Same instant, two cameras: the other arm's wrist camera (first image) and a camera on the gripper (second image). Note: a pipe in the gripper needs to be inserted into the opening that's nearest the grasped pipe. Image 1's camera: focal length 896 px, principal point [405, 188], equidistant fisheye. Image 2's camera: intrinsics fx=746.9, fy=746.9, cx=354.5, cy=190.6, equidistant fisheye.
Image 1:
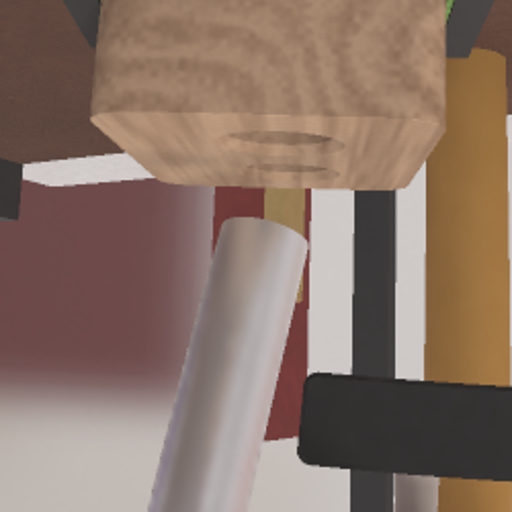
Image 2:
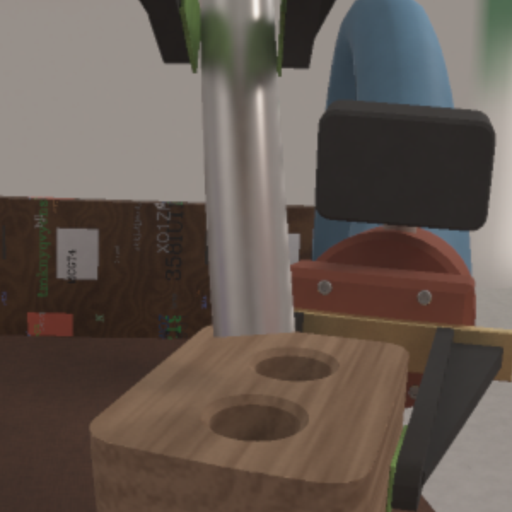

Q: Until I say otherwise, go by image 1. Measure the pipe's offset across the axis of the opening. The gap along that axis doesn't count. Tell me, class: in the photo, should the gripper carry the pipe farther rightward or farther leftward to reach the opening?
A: It should carry it farther rightward.
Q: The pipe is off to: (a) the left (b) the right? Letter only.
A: a
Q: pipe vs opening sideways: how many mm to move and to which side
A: 3.0 mm, right
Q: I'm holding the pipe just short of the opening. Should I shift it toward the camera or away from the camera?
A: I should shift it away from the camera.
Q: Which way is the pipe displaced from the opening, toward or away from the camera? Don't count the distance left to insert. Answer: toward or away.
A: toward
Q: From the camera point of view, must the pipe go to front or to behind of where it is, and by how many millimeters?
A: To behind, 7.4 mm
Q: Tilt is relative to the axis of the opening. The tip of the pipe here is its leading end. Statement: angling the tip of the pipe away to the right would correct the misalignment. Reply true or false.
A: false
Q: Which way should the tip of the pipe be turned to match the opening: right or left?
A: Left
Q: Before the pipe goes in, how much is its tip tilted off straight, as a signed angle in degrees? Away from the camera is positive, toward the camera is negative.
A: +17°
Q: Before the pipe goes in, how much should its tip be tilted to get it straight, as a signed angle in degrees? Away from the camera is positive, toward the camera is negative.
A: -17°
